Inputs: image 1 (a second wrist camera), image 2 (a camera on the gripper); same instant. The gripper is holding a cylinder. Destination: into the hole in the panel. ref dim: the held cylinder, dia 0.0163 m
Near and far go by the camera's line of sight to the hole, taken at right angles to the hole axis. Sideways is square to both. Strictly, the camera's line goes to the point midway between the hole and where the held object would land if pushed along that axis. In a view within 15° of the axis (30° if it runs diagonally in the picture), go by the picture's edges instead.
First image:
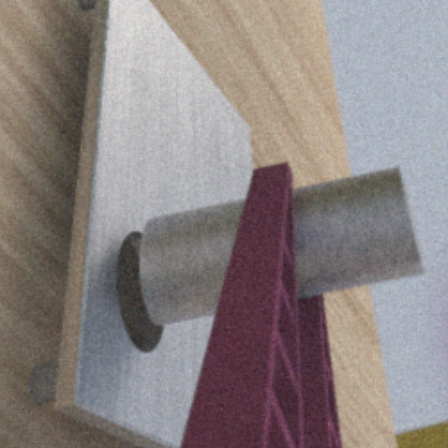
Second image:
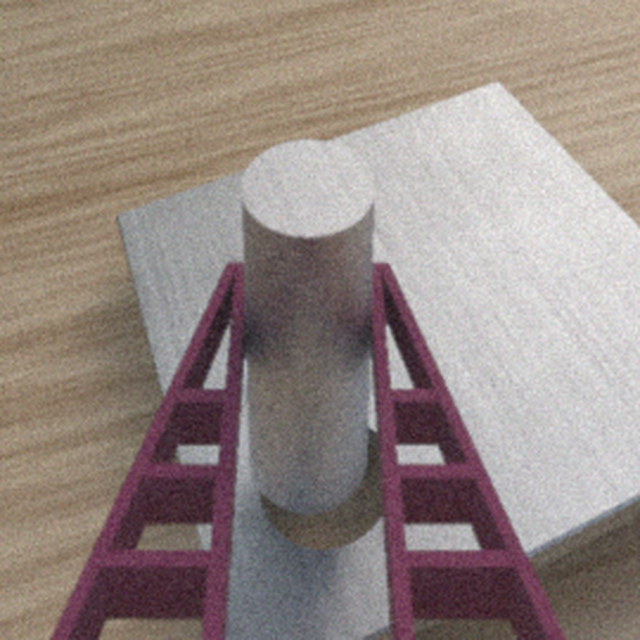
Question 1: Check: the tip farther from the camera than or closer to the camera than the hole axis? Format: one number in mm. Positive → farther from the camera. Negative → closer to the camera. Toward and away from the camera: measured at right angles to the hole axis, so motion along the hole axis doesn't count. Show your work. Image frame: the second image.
The second image: tip at (308, 452), hole at (326, 477)
The first image: tip at (156, 269), hole at (142, 289)
Let g be the gap along the axis, d the offset away from the second image's camera, and s the offset to the right in the second image
s ≈ -1.9 mm
In the second image it looks 3.1 mm out along the axis: 0.58 g + 0.81 d + 0.01 s = 3.1
In the first image it looks 2.8 mm out along the axis: 0.9 g + 0.25 d + 0.35 s = 2.8
Solving: g = 3.5 mm, d = 1.4 mm
So: 1.4
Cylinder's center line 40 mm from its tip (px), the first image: (383, 224)
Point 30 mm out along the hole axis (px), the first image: (304, 241)
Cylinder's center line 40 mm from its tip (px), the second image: (308, 217)
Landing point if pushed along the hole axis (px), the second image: (310, 470)
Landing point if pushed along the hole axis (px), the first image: (138, 275)
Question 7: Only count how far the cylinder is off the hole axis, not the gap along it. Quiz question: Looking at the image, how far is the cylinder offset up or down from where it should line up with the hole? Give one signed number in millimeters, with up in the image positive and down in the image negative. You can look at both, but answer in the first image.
+2.2 mm
